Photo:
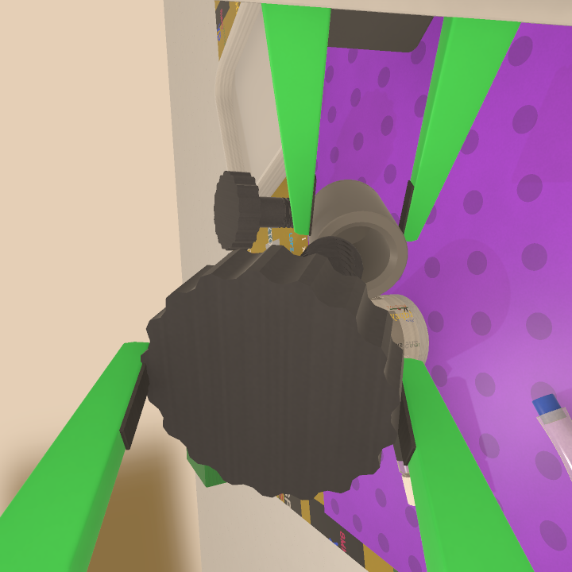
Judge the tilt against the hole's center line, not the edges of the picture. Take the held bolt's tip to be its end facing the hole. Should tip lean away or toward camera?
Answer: toward
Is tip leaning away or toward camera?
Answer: away
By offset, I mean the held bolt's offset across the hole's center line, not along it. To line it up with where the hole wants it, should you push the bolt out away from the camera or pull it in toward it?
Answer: Push out
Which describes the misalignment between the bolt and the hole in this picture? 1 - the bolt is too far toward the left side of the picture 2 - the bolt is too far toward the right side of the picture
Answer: 1
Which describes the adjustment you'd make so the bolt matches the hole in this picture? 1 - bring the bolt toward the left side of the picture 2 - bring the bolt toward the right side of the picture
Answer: 2
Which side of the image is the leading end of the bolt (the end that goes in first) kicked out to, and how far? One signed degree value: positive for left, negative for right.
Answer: -13.8°
